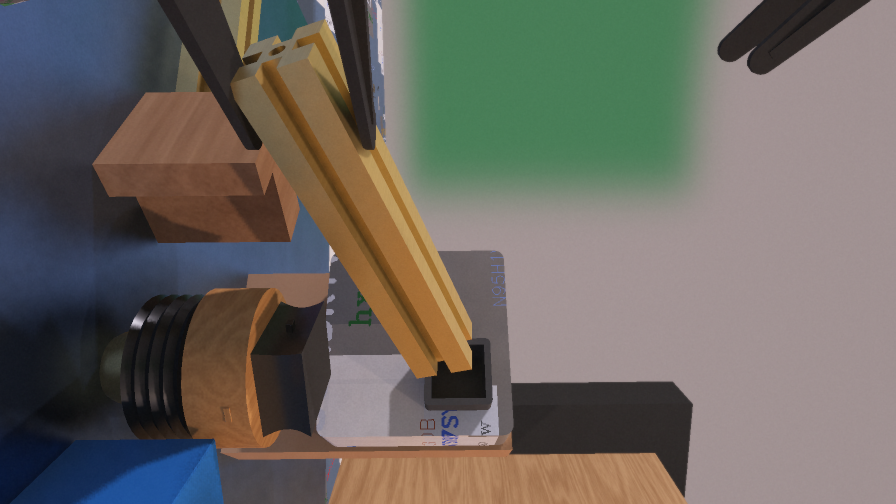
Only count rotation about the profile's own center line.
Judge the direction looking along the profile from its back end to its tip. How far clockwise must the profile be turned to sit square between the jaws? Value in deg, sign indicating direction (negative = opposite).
-2
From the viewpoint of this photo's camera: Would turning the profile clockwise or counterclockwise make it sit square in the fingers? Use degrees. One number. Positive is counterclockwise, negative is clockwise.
2
